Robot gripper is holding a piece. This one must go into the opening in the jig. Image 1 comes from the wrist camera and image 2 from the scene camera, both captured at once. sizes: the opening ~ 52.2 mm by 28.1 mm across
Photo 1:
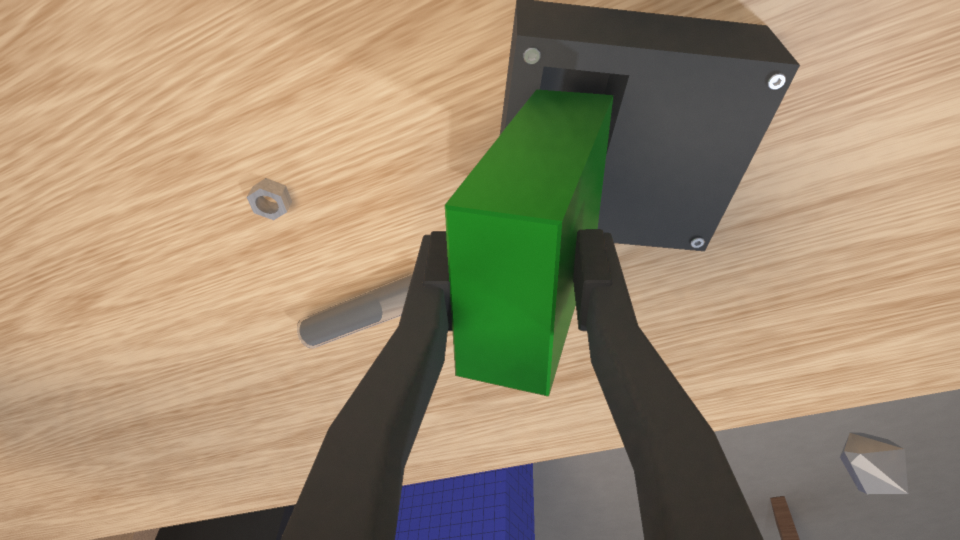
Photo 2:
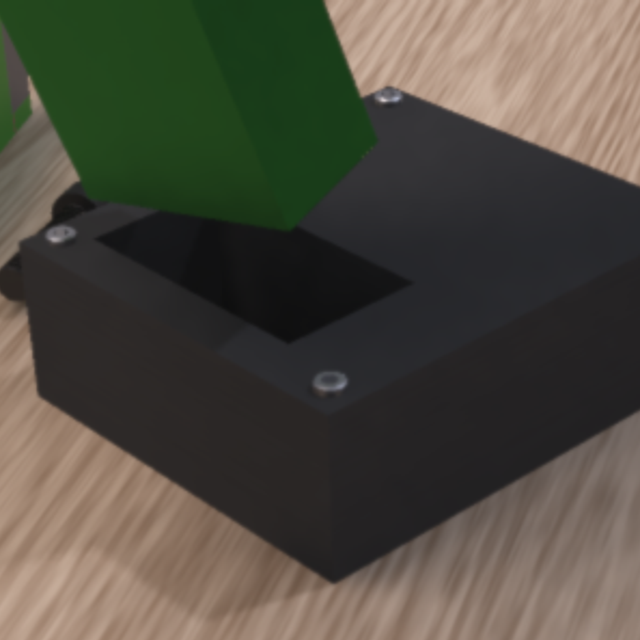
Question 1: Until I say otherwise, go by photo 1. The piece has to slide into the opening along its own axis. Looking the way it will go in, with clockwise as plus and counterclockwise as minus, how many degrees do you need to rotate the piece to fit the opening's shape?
+7.7°
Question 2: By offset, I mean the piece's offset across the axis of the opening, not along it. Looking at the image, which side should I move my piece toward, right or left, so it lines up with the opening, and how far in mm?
Right, 2 mm
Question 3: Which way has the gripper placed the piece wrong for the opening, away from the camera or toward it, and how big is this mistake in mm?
Toward the camera, 2 mm.
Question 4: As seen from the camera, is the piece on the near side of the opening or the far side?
near
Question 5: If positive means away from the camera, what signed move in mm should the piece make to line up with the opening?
+2 mm
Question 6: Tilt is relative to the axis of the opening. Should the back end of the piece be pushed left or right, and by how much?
Right, 13.0°
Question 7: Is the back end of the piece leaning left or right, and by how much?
Left, 13.0°
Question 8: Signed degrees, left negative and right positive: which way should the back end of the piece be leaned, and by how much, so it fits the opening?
+13.0°
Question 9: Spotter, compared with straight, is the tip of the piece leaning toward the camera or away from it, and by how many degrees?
Away from the camera, 13.2°
